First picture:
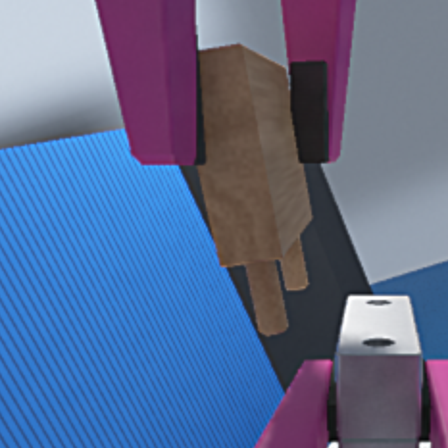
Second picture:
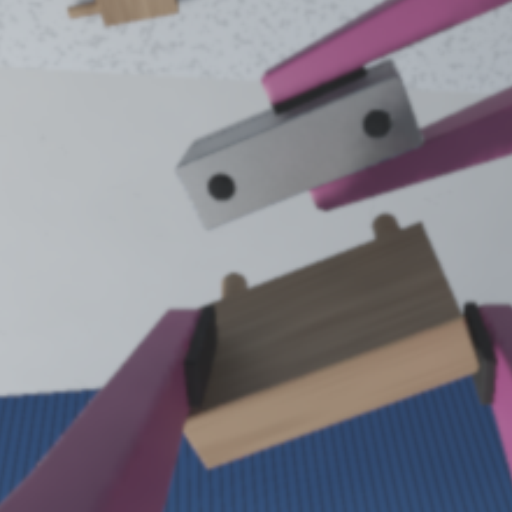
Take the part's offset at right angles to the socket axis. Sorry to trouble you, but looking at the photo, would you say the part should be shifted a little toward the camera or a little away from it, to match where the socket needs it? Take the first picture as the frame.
toward

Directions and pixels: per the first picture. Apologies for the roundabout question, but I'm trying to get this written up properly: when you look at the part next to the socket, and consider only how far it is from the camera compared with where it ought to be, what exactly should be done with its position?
Move it closer to the camera

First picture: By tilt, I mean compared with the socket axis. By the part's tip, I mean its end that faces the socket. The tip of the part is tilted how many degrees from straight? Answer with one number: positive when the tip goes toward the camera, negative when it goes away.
-2.2°

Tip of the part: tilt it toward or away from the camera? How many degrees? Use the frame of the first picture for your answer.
Toward, 2.2°

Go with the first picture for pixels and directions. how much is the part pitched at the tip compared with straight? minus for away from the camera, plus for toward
-2.2°

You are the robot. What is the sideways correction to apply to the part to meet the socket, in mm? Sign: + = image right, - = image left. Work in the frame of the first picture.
+20 mm

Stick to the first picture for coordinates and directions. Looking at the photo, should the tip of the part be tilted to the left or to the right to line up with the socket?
To the left.

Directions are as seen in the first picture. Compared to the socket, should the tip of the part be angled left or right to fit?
Left.
